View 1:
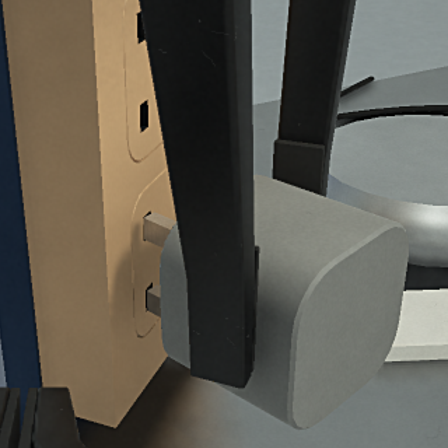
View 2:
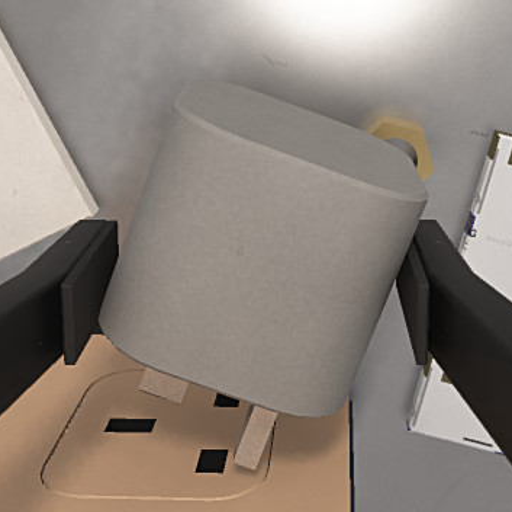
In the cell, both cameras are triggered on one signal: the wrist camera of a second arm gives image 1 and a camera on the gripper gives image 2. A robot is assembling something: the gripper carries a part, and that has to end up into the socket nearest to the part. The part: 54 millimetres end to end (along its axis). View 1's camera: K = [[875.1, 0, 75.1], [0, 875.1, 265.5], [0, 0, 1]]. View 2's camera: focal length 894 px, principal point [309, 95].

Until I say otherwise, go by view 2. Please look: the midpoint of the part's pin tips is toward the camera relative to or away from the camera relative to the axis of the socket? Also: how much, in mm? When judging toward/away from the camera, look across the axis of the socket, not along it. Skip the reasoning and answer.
toward, 5.2 mm
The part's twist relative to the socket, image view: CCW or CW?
CCW
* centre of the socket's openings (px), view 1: [162, 246]
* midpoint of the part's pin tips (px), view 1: [174, 247]
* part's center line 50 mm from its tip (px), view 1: [335, 321]
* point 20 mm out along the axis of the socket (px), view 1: [231, 259]
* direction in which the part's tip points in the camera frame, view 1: [-0.66, -0.35, 0.66]
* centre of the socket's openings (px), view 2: [170, 426]
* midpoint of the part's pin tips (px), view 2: [199, 406]
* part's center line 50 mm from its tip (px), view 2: [295, 154]
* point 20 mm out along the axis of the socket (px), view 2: [167, 325]
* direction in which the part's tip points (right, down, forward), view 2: [-0.35, 0.92, 0.15]
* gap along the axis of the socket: 6.3 mm
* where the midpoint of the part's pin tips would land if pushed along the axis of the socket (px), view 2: [200, 438]
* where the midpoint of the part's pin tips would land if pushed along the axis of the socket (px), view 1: [152, 243]
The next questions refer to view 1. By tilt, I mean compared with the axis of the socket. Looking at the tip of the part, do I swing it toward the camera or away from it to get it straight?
Toward
